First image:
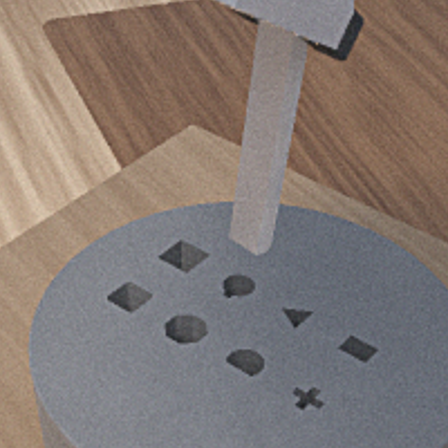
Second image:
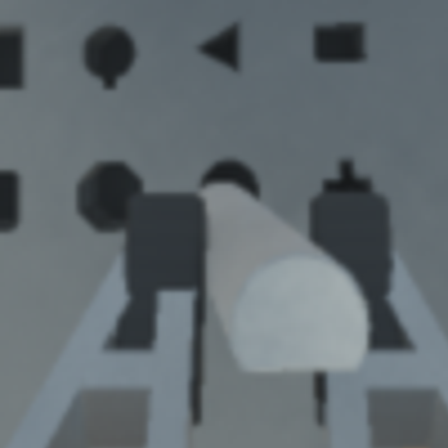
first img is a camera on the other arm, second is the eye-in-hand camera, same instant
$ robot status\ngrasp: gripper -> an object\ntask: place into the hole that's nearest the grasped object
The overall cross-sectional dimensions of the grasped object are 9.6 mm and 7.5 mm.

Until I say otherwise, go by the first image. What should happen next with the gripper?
Swing the object's tail end 4 degrees to the left and 3 degrees away from the viewer, pivoting on its tip. Roll it 2 degrees anticlockwise, as seen from its tail end. Move the object 0.8 mm to the right and 1.1 mm away from the viewer. Then slide it straight in.
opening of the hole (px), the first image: (245, 362)
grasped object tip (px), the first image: (250, 241)
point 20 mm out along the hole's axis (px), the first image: (249, 303)
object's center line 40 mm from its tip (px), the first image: (276, 78)
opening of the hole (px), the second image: (229, 191)
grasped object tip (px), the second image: (222, 220)
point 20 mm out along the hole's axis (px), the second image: (225, 200)
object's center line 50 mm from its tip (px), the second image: (254, 265)
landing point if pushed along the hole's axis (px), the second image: (229, 199)
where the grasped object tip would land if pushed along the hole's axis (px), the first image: (242, 365)
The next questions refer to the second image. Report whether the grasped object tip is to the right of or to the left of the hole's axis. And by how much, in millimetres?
0.0 mm
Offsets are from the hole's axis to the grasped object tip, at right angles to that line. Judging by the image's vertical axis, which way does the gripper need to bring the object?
Up
